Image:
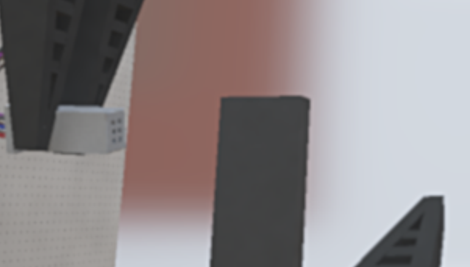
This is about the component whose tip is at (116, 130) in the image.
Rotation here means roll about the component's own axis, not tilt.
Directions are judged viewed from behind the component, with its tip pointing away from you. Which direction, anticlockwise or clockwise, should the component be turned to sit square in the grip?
anticlockwise
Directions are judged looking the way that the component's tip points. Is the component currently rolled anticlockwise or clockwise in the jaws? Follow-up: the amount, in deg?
clockwise, 16 deg
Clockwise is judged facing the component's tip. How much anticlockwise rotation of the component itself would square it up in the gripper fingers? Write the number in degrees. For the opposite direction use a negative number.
-16
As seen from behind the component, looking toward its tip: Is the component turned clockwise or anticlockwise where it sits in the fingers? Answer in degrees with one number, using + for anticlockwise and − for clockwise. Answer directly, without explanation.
-16
